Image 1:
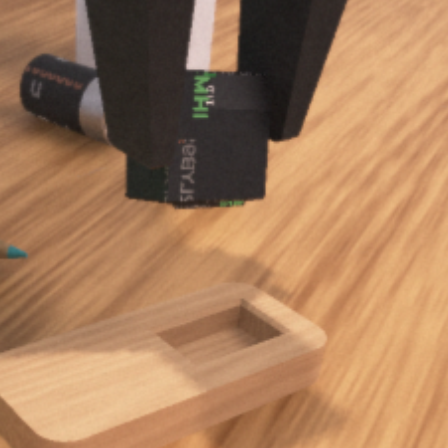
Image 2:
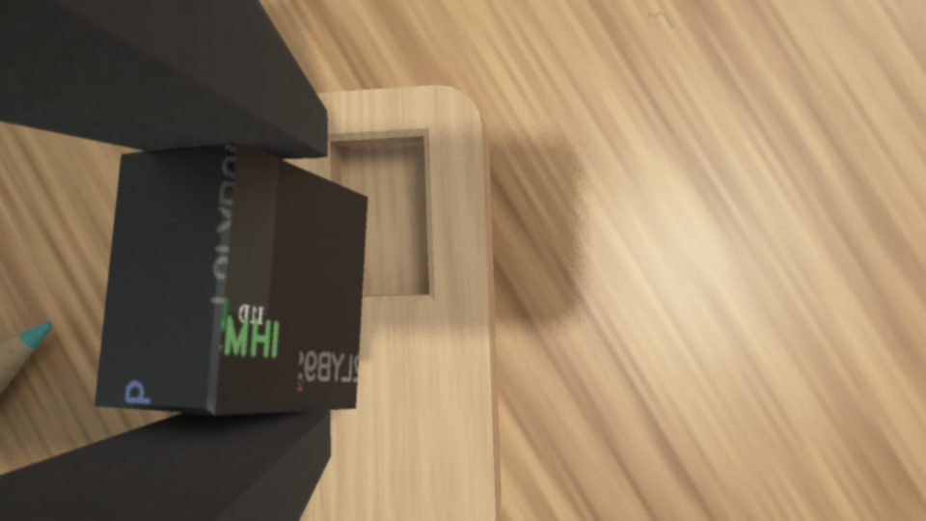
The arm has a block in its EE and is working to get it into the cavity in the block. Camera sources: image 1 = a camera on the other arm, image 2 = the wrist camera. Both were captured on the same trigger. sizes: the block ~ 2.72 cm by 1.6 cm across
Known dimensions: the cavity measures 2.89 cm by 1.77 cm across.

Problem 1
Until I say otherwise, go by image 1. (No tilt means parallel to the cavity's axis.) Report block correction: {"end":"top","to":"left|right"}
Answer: {"end":"top","to":"right"}

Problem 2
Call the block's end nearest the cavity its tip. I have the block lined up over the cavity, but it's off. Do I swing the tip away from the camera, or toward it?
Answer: Away from the camera.

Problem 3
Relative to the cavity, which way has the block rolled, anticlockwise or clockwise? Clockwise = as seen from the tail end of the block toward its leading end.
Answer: clockwise

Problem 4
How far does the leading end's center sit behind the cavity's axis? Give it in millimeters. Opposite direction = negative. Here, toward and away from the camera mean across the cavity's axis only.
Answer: -9.0

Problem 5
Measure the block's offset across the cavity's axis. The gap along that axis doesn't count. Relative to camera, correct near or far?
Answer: Far
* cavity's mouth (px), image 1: (220, 329)
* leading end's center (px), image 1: (195, 199)
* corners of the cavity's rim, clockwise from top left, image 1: (154, 329), (240, 300), (285, 330), (197, 362)
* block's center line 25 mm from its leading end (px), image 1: (200, 80)
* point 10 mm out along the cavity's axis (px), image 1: (224, 295)
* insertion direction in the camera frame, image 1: [-0.03, 0.80, 0.60]
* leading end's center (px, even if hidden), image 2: (312, 301)
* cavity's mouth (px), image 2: (377, 217)
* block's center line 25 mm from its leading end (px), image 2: (171, 276)
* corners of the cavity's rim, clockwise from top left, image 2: (327, 140), (422, 135), (428, 295), (333, 298)
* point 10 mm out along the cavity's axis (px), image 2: (362, 214)
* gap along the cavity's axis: 38.3 mm
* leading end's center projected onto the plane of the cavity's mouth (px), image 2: (382, 288)
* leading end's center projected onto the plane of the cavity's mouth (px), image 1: (181, 344)

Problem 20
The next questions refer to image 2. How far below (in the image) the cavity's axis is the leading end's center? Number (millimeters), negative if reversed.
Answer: 13.0

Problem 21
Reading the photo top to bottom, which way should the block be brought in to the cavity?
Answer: Toward the top
